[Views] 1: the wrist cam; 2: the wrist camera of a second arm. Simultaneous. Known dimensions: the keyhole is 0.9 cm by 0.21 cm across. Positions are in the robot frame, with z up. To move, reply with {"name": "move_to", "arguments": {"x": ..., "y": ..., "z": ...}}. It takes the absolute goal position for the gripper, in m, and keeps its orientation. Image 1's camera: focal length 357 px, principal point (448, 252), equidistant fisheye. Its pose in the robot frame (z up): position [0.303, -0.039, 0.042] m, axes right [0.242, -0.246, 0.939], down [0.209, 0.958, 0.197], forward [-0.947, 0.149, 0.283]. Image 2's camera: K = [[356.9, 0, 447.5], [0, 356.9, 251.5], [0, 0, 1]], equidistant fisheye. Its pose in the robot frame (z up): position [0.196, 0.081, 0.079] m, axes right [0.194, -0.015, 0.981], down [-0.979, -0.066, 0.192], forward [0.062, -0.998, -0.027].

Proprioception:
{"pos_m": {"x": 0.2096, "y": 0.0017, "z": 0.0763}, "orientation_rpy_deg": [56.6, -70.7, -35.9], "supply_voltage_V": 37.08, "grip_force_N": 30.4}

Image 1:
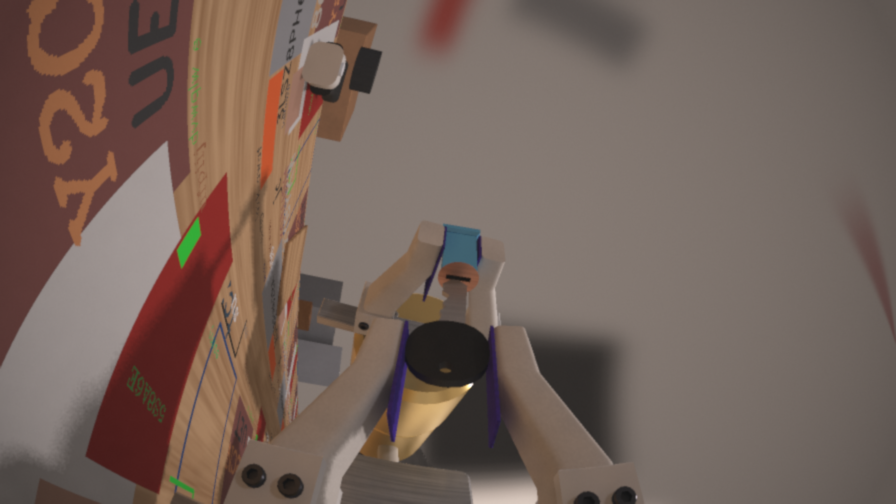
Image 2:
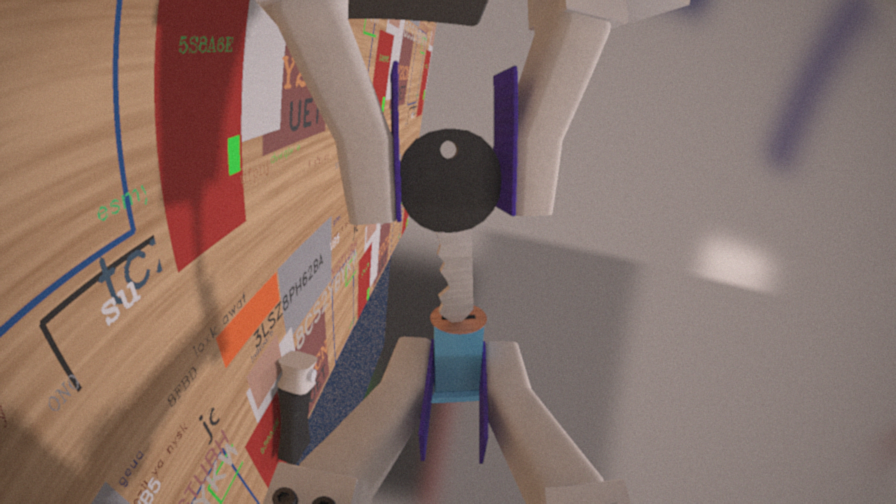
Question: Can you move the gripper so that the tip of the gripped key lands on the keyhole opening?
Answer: {"name": "move_to", "arguments": {"x": 0.2102, "y": 0.0000, "z": 0.0769}}

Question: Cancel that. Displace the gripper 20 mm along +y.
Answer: {"name": "move_to", "arguments": {"x": 0.2096, "y": 0.0217, "z": 0.0763}}

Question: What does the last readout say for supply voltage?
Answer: 37.08 V
